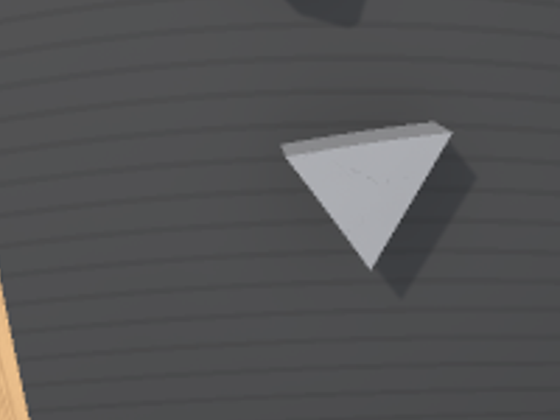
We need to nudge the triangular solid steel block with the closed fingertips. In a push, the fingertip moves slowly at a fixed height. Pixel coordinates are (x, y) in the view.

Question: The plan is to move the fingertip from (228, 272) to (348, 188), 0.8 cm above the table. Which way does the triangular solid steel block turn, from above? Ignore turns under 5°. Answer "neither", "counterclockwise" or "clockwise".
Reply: neither
